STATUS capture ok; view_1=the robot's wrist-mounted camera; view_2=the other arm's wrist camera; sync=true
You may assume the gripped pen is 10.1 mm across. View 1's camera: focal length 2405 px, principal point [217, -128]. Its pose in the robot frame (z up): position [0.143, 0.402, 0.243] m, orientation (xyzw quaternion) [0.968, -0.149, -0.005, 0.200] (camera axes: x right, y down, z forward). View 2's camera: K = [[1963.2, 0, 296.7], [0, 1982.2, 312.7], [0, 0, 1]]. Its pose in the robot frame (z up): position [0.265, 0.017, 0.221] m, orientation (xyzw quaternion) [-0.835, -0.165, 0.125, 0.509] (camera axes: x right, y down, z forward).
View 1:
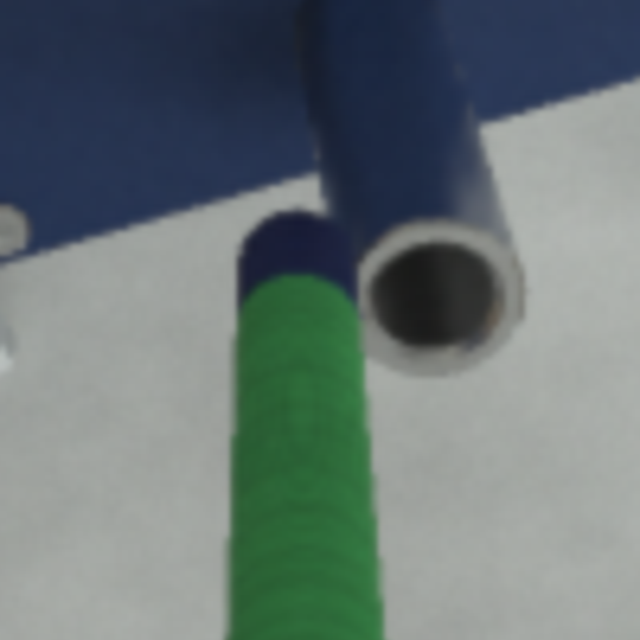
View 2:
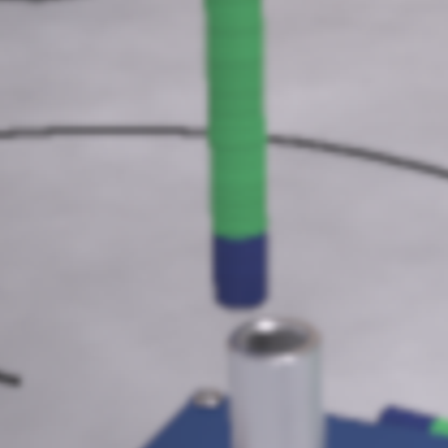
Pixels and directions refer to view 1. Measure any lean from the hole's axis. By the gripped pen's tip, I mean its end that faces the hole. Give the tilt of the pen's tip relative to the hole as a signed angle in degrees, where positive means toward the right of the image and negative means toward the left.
+3°
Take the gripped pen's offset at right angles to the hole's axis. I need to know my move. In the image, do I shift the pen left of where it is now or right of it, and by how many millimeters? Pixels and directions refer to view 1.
Right of it, 10.9 mm
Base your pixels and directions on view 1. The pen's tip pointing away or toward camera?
away
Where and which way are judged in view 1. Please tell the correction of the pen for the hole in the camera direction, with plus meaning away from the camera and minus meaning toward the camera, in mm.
+7.4 mm
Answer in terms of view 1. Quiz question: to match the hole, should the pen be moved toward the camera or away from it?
Away from it
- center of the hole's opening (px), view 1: [434, 302]
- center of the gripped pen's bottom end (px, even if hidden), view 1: [296, 258]
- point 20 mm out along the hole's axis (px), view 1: [468, 442]
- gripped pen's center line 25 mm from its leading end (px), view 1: [300, 401]
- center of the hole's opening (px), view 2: [273, 337]
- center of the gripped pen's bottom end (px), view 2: [241, 303]
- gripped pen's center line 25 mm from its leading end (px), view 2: [237, 164]
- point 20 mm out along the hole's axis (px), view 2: [268, 229]
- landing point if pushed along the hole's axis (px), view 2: [241, 307]
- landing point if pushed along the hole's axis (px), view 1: [296, 254]
